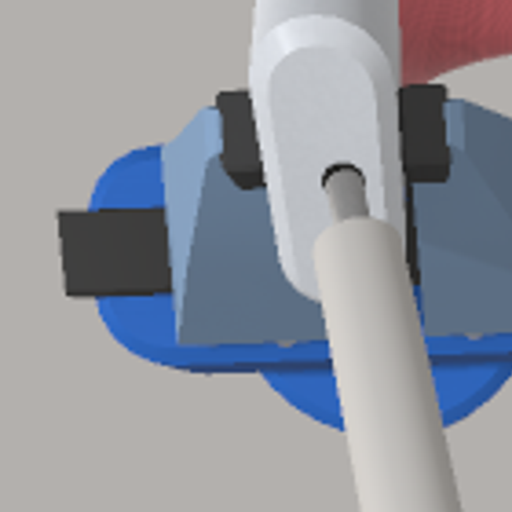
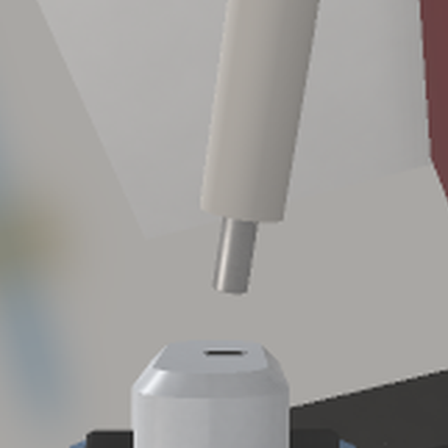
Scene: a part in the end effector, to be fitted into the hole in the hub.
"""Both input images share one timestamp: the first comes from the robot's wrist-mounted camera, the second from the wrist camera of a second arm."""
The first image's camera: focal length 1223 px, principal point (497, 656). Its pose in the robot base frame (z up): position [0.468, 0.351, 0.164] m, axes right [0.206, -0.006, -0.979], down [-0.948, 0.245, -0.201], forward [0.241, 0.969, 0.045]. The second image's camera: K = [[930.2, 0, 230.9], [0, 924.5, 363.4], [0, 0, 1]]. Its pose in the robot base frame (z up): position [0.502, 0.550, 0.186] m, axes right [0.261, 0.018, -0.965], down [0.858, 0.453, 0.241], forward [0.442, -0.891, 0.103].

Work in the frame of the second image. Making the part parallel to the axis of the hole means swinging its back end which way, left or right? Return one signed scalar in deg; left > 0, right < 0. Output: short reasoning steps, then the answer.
Tip at (229, 289)
20 mm back along its center line: (258, 97)
If it were straight, that would be at (229, 97)
The difference has a component of 28.3 px right
At about 9.82 px/mm, that's 28.3 / 9.82 = 2.9 mm
Its back end leans asin(2.9 / 20) = 8° that way, so its tip points left
Answer: 8

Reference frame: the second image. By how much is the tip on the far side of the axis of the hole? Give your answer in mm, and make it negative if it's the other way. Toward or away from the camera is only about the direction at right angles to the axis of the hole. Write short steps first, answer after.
The second image: tip at (229, 289), hole at (224, 353)
The first image: tip at (344, 183), hole at (343, 181)
Let g be the gap along the axis, d the offset away from the second image's camera, and s the offset to the right in the second image
s ≈ 0.5 mm
In the second image it looks 6.9 mm out along the axis: 0.99 g + 0.11 d = 6.9
In the first image it looks 0.1 mm out along the axis: 0.57 g - 0.82 d - 0.1 s = 0.1
Solving: g = 6.5 mm, d = 4.3 mm
Answer: 4.3

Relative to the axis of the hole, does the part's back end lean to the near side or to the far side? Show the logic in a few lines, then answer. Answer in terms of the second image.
If it were straight, the part would be seen about 88° from end-on
It's seen about 75° from end-on
Its back end leans 88 - 75 = 13° to the near side, so its tip points to the far side
Answer: Near side
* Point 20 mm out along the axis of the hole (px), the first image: (341, 308)
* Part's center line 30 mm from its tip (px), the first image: (396, 438)
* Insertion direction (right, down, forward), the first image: [-0.06, -0.82, 0.56]
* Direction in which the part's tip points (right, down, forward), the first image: [-0.20, -0.91, 0.36]
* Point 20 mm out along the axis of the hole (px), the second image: (224, 156)
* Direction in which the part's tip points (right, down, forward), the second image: [-0.15, 0.93, 0.33]
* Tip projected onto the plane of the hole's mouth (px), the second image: (229, 349)
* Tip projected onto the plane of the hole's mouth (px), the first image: (344, 145)

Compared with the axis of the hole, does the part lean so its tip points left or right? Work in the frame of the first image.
Left

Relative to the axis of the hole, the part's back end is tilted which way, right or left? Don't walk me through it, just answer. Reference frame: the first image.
Right

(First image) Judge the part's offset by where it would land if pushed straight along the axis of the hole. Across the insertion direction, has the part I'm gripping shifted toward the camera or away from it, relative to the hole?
It has shifted toward the camera.

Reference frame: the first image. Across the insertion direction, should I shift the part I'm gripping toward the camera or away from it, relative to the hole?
I should shift it away from the camera.
